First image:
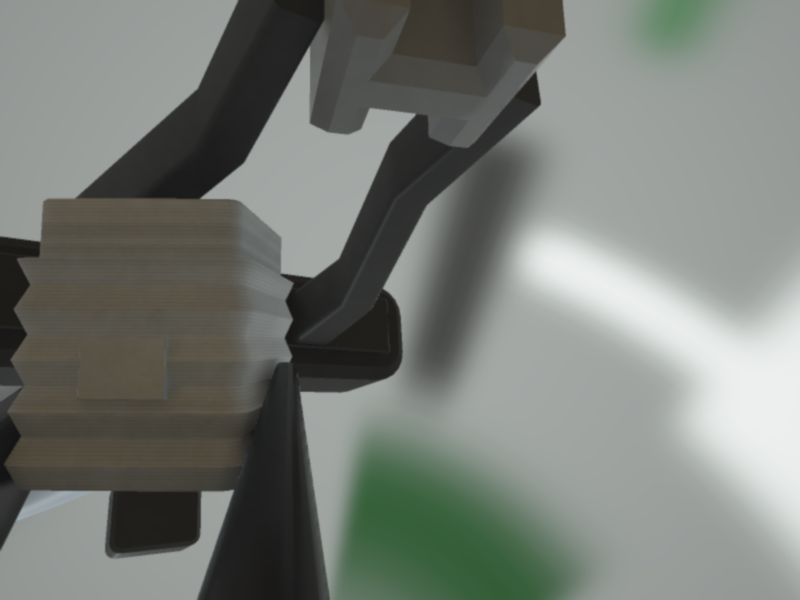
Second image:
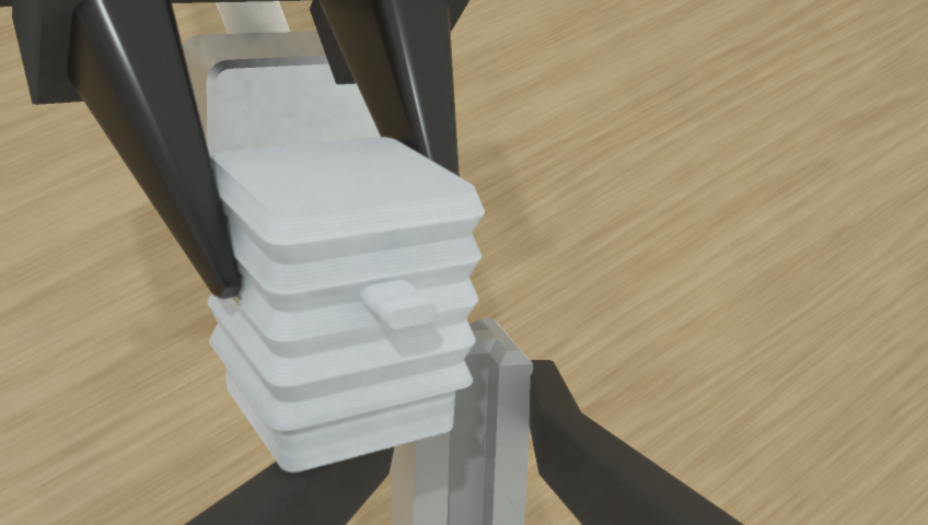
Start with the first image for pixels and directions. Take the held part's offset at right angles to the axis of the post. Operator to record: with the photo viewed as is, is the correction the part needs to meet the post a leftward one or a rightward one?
Rightward

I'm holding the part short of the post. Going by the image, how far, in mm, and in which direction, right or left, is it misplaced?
30 mm, left

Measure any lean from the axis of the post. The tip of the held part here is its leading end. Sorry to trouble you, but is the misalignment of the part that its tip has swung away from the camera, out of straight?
No

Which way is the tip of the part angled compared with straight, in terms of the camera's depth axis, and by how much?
Toward the camera, 6°

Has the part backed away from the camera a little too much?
Yes

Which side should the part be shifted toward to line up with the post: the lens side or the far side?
the lens side

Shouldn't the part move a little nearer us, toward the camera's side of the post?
Yes
